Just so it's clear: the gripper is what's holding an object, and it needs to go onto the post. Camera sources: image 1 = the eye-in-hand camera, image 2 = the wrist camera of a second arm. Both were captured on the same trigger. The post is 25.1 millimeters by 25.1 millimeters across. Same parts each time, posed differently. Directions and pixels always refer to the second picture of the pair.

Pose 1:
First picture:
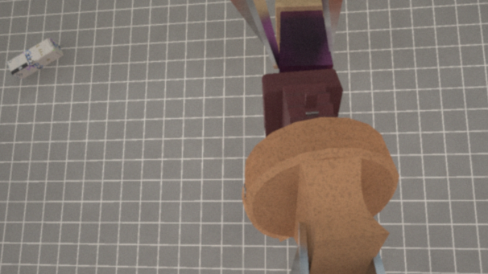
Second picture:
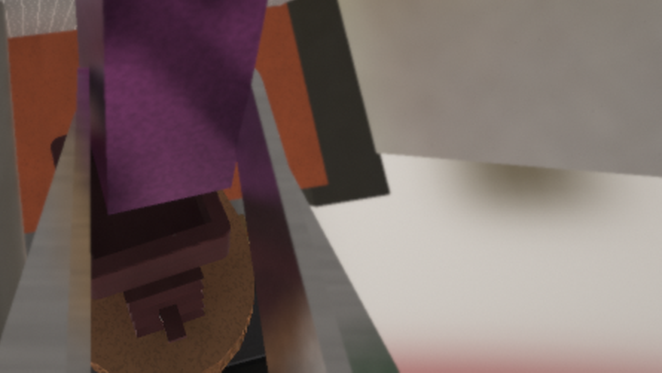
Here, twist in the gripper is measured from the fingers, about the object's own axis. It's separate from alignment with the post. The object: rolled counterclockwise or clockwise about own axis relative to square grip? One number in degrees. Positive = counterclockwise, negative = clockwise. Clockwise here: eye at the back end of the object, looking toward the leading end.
-1.8

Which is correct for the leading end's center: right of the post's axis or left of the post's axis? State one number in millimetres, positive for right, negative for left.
-3.6

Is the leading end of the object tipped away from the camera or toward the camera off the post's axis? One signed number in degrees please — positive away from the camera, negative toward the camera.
-7.0

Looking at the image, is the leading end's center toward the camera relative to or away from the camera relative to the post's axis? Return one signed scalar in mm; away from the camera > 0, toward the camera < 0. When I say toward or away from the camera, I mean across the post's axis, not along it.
-2.0

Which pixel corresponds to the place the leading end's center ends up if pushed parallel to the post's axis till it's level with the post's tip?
(134, 153)

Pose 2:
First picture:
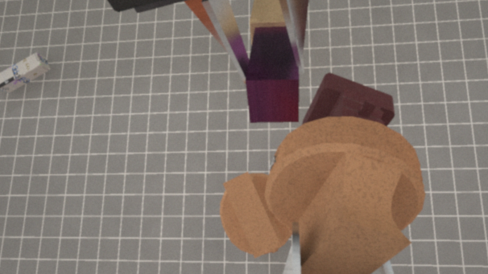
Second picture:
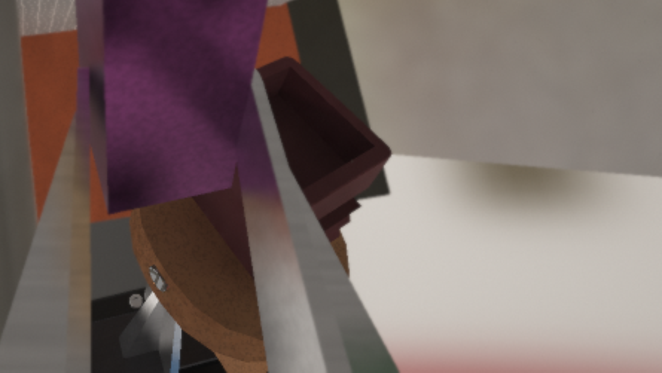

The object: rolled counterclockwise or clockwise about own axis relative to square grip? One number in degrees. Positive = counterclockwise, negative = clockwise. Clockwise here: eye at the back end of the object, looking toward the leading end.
-18.9

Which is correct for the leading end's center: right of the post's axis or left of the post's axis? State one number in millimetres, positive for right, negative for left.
+28.7

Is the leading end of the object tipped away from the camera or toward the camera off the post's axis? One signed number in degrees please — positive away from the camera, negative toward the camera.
+3.9

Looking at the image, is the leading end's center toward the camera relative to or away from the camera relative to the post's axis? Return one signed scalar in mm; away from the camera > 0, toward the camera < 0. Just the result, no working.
+19.0

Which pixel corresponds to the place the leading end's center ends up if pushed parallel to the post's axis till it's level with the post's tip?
(297, 108)
